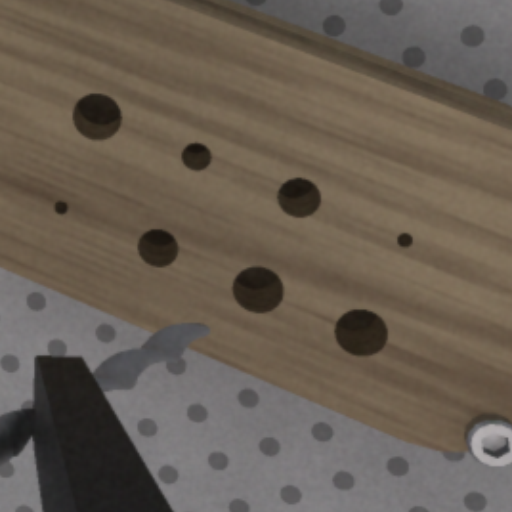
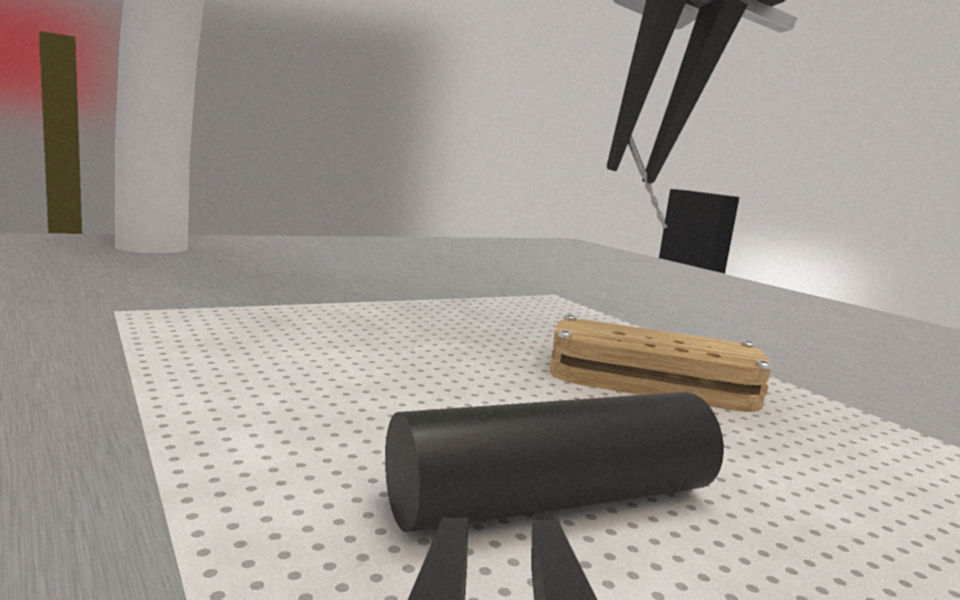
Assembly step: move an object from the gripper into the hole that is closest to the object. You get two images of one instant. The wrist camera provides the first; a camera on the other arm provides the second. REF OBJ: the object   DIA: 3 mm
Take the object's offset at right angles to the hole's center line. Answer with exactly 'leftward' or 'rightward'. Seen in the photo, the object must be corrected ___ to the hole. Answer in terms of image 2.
rightward
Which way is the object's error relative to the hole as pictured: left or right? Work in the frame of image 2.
Left
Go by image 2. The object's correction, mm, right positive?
1 mm
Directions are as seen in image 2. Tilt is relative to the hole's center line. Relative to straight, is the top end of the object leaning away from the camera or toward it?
It leans 11 degrees toward the camera.
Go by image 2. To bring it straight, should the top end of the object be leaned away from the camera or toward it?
Lean it 11 degrees away from the camera.
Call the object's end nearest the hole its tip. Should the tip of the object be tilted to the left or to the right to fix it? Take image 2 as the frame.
The tip should be tilted to the left.
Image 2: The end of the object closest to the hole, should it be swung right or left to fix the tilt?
It should be swung left.
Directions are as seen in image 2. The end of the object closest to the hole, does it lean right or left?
It leans right.
